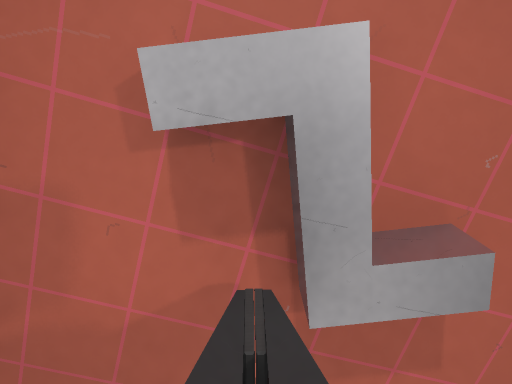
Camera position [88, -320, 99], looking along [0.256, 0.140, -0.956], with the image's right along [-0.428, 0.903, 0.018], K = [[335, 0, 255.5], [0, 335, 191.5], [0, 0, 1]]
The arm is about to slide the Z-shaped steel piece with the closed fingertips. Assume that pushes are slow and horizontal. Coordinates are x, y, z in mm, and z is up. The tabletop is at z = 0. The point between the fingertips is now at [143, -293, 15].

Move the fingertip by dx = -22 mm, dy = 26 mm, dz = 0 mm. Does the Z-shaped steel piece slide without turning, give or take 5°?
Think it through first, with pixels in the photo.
The push goes from [254, 307] to [370, 280].
In the photo, it goes mostly right.
The center of mass is at [326, 184]. Projected to the push's height, it's at [330, 189].
The push's line passes below the center of mass.
Pushing right, below the center of mass, turns it counterclockwise.
Answer: No.

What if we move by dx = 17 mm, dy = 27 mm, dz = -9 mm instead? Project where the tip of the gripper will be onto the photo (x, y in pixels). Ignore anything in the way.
[305, 356]
